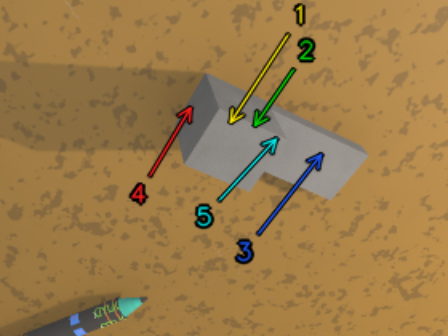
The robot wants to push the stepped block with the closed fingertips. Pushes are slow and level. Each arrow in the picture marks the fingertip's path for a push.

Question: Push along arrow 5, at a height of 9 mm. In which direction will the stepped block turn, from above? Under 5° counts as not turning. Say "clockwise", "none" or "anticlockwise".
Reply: anticlockwise
